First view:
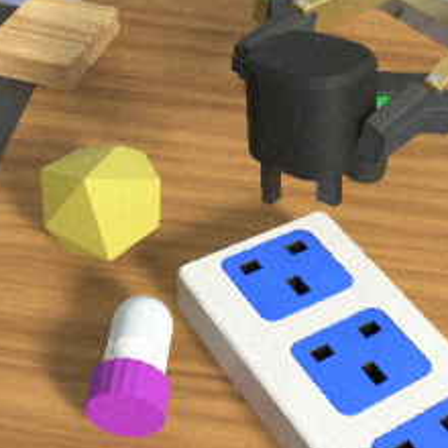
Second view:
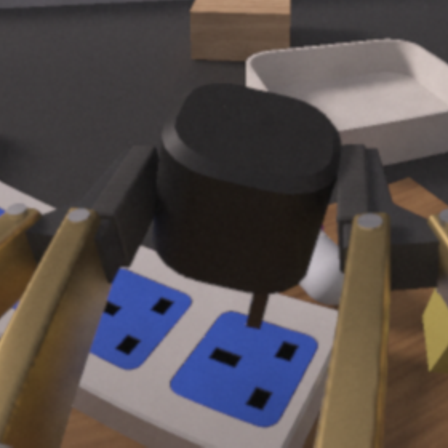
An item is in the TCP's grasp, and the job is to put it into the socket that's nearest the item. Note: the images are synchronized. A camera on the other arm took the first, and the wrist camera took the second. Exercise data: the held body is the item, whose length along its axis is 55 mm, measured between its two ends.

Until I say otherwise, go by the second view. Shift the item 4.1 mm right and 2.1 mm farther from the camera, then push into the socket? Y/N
No. Swing the item's rear end 9.8° left and 5.7° farther from the camera, pivoting on its bottom. Twist it 18.1° clockwise, as seen from its rear end. Then make that move, and guide it straight in.
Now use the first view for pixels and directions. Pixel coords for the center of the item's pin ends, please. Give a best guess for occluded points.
(311, 195)
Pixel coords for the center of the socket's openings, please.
(287, 272)
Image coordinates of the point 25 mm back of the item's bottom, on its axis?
(311, 133)
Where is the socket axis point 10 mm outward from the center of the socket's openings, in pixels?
(289, 254)
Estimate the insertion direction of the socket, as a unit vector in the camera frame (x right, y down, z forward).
[-0.05, 0.72, 0.69]
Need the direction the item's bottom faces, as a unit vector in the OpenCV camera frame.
[0.05, 0.82, 0.56]
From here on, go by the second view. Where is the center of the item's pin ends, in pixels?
(225, 283)
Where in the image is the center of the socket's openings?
(246, 364)
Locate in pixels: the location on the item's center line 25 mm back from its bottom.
(237, 221)
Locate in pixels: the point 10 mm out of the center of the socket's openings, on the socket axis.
(244, 346)
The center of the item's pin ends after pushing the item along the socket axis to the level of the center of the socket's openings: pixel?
(233, 370)
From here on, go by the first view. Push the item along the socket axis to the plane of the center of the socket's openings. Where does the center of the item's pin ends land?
(299, 273)
